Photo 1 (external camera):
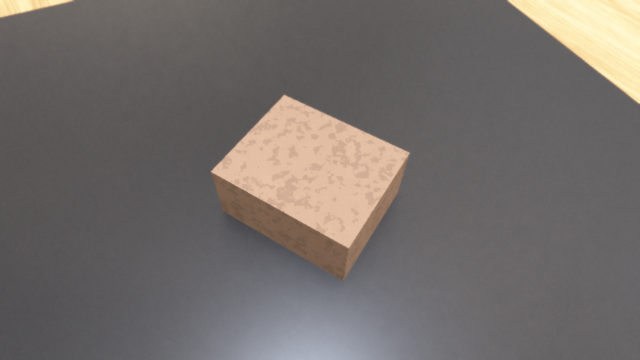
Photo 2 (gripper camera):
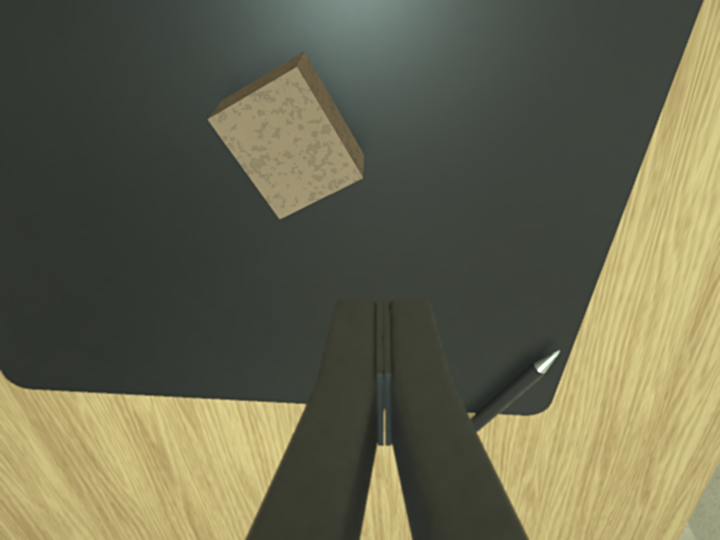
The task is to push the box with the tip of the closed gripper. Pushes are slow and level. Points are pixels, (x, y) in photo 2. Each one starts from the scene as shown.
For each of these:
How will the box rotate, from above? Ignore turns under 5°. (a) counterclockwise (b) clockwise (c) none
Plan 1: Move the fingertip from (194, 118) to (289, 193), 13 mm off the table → a
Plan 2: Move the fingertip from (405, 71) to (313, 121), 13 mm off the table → c
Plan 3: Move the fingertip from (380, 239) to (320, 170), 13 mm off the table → c
